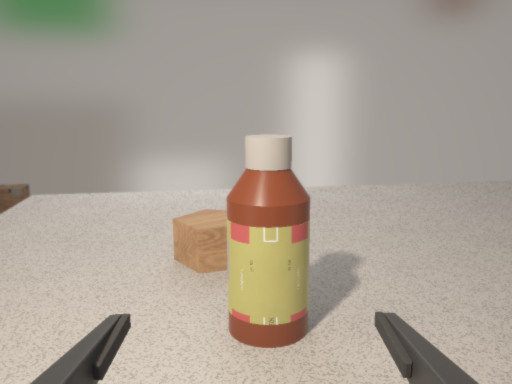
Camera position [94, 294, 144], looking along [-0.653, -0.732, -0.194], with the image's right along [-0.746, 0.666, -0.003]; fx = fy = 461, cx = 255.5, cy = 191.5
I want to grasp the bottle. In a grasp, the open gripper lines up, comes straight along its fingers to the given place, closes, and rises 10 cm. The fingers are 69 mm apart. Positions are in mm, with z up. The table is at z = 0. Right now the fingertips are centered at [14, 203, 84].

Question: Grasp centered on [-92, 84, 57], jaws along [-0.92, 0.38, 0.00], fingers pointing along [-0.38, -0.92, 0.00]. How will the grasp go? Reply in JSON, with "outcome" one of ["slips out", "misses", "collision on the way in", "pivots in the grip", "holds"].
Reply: {"outcome": "holds"}
